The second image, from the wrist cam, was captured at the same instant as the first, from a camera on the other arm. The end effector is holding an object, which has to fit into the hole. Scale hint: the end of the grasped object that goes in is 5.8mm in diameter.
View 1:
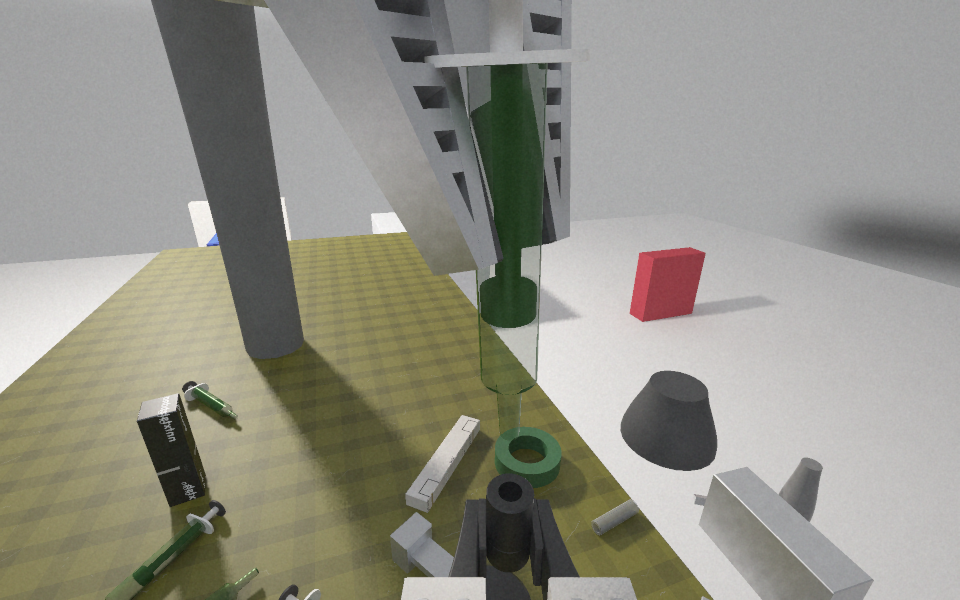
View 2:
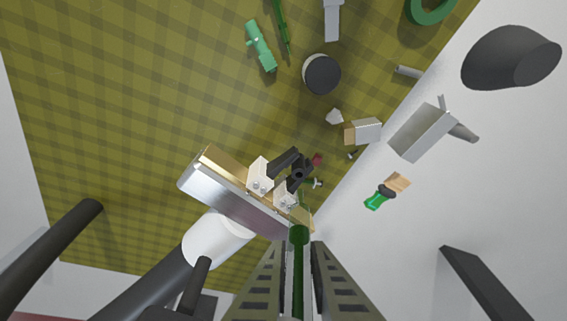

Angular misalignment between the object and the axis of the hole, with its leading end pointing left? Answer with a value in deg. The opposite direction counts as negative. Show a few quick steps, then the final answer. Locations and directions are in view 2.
Leading end at (299, 190)
50 mm back along its center line: (298, 259)
If it were straight, that would be at (304, 259)
The difference has a component of 5.6 px left
At about 1.98 px/mm, that's 5.6 / 1.98 = 2.8 mm
Its rear end leans asin(2.8 / 50) = 3° that way, so its leading end points right
Answer: -3
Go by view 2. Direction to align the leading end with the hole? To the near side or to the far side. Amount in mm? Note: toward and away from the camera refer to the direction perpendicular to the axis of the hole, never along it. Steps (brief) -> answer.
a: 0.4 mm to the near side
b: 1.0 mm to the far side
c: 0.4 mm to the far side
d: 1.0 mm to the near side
View 2: leading end at (299, 190), hole at (299, 175)
View 1: leading end at (509, 433), hole at (510, 491)
Let g be the gap along the axis, d the offset away from view 2's camera, and s the offset to the right in view 2
s ≈ -0.1 mm
In view 2 it looks 11.2 mm out along the axis: 0.62 g + 0.78 d = 11.2
In view 1 it looks 12.7 mm out along the axis: 0.64 g - 0.44 d + 0.62 s = 12.7
Solving: g = 19.3 mm, d = -1.0 mm
Answer: b
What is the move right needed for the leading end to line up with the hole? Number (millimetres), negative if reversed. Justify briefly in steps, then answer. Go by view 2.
Leading end at (299, 190), hole at (299, 175)
Gap along the axis ≈ 19.1 mm
Pushed straight in, it lands at (298, 174)
Its miss has a component of 0.1 px left
Scale that way ≈ 1.26 px/mm
Offset = 0.1 / 1.26 = 0.1 mm
Answer: 0.1
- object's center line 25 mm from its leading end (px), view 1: (508, 347)
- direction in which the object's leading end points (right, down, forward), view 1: [0.04, 0.88, 0.47]
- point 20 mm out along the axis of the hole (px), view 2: (300, 192)
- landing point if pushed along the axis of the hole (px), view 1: (507, 489)
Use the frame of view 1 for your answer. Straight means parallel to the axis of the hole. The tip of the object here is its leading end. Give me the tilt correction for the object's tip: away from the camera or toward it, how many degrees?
Toward the camera, 3°
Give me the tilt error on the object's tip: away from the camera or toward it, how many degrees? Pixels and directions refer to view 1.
Away from the camera, 3°
